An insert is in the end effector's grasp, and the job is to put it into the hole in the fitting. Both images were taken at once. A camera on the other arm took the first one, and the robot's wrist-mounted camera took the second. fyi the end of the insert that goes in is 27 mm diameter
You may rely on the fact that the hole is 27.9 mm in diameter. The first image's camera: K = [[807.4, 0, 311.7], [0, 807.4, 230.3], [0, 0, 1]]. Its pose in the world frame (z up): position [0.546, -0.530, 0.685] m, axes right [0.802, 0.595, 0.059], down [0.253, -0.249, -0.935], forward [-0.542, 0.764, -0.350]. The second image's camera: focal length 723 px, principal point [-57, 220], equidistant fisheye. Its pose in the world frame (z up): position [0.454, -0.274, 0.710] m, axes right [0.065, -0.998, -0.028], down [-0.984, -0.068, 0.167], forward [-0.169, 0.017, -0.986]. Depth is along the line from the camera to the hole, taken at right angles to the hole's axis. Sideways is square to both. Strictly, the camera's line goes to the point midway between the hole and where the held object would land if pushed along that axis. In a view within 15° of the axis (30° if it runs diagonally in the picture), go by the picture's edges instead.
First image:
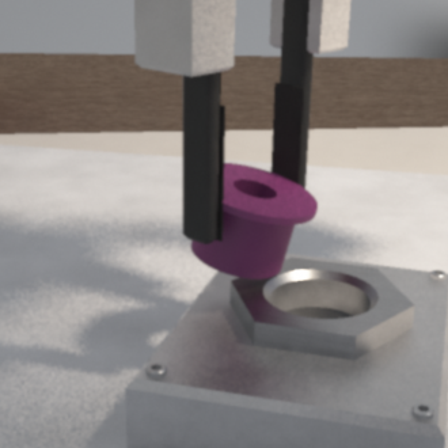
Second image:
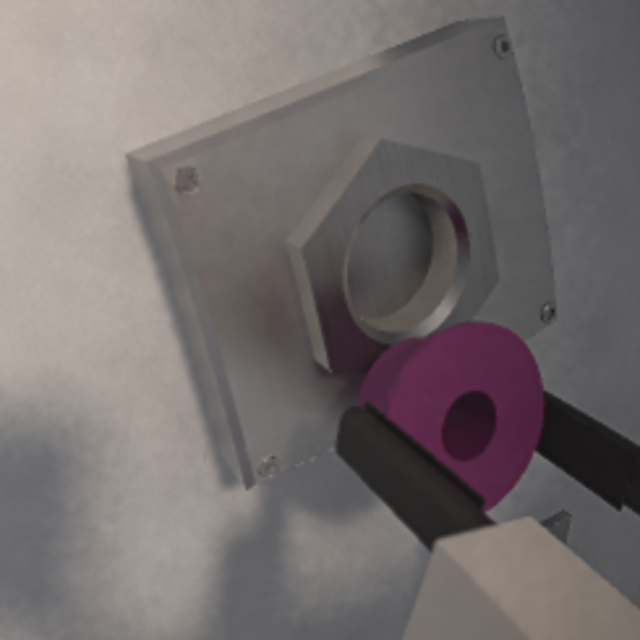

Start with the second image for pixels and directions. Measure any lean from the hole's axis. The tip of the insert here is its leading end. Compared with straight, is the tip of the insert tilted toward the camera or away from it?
The tip is tilted 10° away from the camera.

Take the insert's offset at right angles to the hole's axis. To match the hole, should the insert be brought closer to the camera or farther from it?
Closer

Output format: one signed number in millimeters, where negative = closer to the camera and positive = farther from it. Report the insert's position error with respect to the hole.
14

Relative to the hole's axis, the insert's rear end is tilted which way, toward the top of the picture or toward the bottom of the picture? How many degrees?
up, 8°

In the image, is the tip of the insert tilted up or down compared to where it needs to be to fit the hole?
down

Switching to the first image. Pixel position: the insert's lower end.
[236, 255]

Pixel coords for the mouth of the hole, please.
[320, 292]

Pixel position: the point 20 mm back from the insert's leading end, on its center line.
[254, 192]

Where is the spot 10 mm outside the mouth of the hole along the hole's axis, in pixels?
[323, 259]

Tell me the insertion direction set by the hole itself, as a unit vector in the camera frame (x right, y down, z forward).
[-0.06, 0.93, 0.35]

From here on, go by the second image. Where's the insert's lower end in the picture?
[414, 403]

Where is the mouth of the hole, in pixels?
[410, 265]

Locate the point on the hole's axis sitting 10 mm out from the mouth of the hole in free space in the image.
[439, 278]

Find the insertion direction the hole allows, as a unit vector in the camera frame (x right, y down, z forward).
[0.03, -0.17, 0.99]

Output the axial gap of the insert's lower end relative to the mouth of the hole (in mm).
5 mm

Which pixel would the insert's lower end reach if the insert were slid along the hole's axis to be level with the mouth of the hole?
[402, 394]

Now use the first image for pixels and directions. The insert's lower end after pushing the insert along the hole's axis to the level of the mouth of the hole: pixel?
[236, 270]

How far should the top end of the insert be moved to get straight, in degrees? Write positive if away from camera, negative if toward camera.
+2°

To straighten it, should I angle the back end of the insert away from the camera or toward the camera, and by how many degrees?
Away from the camera, 2 degrees
